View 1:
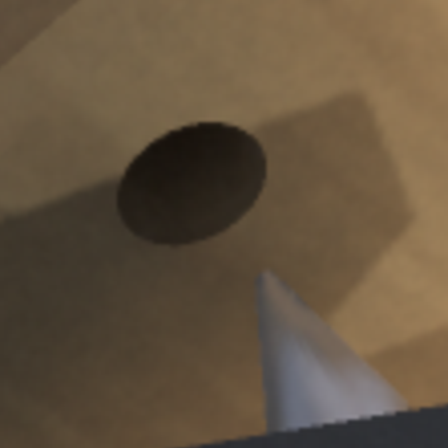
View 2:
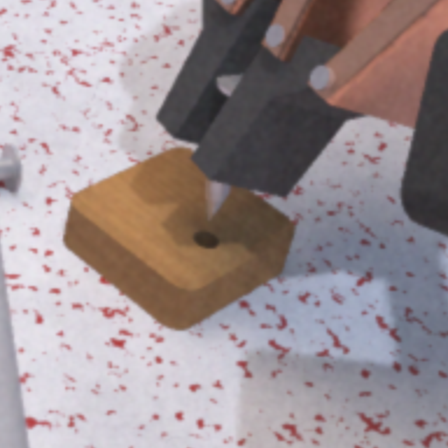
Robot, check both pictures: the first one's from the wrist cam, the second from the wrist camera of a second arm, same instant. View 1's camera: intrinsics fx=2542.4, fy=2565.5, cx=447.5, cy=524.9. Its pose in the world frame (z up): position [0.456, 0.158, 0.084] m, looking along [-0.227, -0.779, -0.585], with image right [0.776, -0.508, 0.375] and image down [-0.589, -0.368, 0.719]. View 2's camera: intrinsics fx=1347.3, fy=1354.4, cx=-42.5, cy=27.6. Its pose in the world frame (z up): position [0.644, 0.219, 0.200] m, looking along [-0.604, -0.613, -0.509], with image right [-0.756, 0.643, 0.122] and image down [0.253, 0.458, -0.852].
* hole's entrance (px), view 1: (192, 185)
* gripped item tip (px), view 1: (265, 278)
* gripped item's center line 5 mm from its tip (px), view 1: (310, 376)
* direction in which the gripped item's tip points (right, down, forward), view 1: [-0.37, -0.75, 0.55]
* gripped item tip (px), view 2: (209, 219)
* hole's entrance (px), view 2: (206, 239)
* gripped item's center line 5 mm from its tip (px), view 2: (214, 200)
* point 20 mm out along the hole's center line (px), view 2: (226, 167)
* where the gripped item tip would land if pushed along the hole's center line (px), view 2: (203, 241)
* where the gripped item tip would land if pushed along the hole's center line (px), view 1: (211, 170)

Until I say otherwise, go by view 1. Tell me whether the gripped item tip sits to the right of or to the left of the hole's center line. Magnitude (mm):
right, 0.9 mm

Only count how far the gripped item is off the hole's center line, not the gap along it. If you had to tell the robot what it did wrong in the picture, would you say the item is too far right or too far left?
I'd say it's too far right.

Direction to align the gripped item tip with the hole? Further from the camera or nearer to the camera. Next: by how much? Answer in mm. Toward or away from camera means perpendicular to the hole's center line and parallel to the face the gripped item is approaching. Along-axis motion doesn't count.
further, 0.3 mm
